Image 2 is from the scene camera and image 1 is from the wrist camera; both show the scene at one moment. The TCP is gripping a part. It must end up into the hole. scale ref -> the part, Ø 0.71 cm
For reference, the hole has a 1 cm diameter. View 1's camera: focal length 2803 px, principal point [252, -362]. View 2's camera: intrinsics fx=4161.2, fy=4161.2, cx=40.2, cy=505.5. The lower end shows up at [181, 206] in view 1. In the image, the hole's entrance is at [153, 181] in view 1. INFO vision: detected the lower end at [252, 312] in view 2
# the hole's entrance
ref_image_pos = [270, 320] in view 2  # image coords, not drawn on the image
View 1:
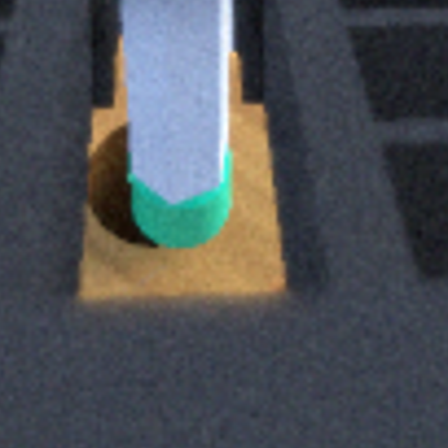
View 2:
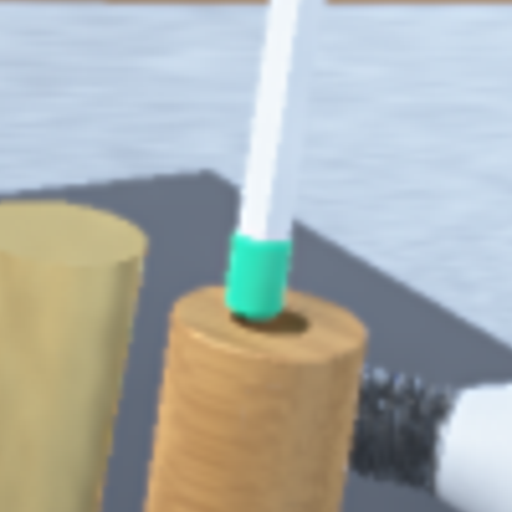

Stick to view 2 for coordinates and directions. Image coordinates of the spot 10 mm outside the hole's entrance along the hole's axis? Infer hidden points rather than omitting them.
[281, 244]
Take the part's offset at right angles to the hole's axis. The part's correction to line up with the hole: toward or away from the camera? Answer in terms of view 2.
Toward
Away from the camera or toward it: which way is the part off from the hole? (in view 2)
away
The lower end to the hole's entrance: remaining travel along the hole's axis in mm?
0 mm
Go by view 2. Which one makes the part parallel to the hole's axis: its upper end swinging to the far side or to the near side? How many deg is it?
0.0°
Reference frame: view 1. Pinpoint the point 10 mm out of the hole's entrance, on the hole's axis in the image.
[151, 134]
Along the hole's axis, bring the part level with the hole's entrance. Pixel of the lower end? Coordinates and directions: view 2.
[252, 313]
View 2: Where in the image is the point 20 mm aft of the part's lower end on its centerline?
[275, 158]
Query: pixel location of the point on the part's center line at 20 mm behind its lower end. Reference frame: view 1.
[179, 108]
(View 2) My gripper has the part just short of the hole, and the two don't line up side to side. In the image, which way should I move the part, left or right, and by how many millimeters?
Right, 2 mm
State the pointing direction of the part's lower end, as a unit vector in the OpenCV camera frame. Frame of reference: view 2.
[-0.11, 0.91, 0.40]
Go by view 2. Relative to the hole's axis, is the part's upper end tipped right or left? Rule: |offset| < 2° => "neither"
neither
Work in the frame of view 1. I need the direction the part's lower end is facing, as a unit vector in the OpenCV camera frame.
[-0.01, 0.51, 0.86]
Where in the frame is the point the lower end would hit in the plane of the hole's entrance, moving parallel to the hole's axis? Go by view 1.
[181, 206]
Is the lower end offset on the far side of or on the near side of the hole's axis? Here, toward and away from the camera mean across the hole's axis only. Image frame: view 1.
Near side
